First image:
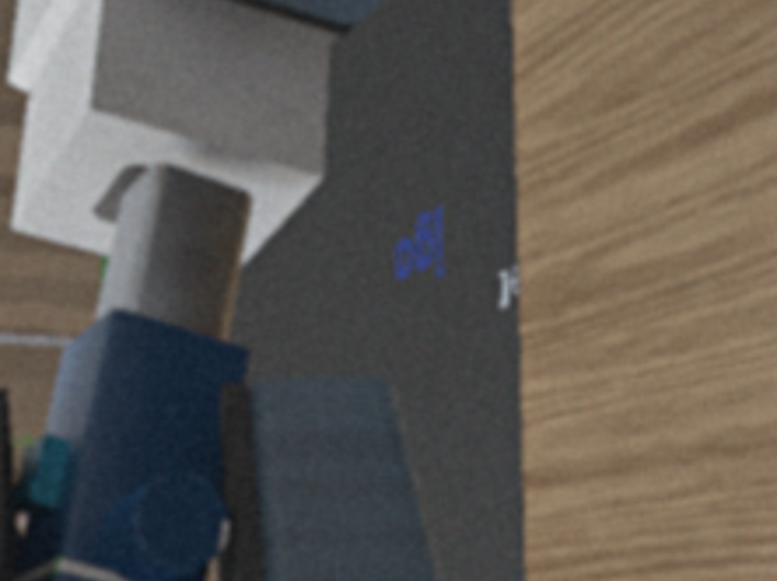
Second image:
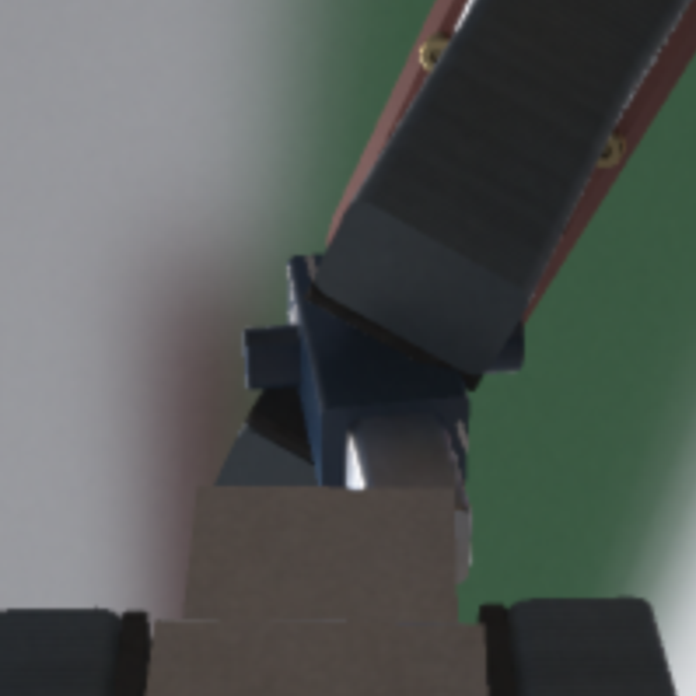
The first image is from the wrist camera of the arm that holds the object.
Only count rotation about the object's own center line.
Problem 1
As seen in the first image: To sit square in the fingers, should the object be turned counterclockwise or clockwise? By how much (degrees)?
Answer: counterclockwise, 20°
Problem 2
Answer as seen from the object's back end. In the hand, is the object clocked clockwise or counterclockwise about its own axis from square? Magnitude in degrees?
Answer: clockwise, 20°
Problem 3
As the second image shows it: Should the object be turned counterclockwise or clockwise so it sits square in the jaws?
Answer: clockwise
